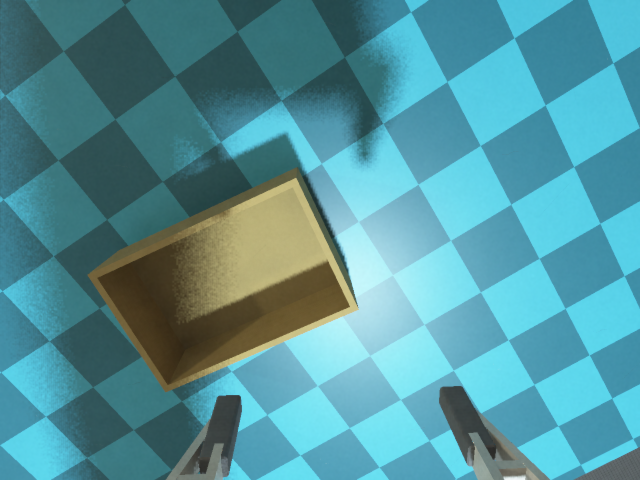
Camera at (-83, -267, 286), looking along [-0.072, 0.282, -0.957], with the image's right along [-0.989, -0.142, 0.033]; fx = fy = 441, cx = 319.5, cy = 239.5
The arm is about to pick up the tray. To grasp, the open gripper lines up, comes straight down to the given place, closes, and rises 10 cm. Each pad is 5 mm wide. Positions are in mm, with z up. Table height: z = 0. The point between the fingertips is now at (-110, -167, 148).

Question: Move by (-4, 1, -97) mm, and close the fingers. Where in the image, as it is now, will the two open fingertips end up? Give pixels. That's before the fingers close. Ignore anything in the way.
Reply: (271, 297) and (397, 293)

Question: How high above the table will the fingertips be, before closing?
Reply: 51 mm

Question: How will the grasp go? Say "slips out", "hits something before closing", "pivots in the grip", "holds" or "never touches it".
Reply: never touches it

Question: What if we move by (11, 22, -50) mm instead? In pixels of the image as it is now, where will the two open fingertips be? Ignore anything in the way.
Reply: (229, 373) and (378, 367)

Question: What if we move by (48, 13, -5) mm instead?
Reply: (112, 411) and (305, 403)
